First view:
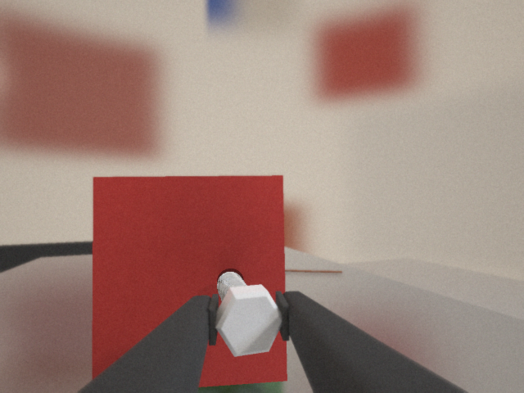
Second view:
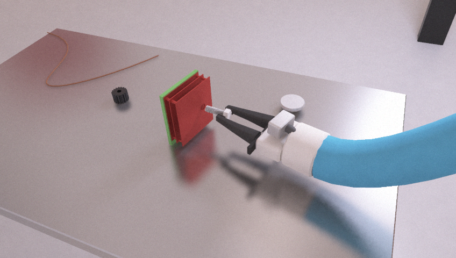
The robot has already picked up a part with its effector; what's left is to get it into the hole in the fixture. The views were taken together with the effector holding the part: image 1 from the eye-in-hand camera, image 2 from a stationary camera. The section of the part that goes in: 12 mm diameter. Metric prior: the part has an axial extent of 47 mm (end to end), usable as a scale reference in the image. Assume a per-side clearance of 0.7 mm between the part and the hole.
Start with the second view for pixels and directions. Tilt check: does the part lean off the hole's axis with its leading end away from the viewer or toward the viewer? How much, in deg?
toward, 7.2°

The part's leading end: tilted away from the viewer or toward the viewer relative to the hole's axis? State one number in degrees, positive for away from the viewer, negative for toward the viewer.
-7.2

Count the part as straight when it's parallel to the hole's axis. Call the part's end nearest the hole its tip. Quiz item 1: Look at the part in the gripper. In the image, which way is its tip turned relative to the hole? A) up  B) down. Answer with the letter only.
B

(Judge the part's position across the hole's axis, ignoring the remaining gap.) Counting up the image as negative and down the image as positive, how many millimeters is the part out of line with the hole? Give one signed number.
-0.7 mm

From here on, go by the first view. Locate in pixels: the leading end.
[229, 284]

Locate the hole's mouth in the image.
[230, 282]

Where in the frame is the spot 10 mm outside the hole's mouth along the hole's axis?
[229, 287]

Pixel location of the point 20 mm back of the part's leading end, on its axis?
[237, 297]

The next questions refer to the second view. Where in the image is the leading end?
[206, 108]

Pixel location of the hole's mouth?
[202, 107]

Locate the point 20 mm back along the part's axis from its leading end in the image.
[216, 111]

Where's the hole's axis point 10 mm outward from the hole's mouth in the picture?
[207, 109]

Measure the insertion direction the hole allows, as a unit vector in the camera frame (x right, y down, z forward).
[-0.81, -0.37, 0.46]

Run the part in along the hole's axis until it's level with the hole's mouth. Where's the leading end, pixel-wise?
[202, 106]

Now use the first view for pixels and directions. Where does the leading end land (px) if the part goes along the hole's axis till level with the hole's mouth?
[230, 279]

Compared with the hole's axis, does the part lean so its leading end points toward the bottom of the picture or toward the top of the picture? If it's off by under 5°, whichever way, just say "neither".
neither

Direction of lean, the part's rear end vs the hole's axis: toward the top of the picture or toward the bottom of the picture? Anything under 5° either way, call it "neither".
neither

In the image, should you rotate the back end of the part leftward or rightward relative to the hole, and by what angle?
Leftward, 9.6°

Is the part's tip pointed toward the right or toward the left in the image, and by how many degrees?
Toward the left, 9.6°
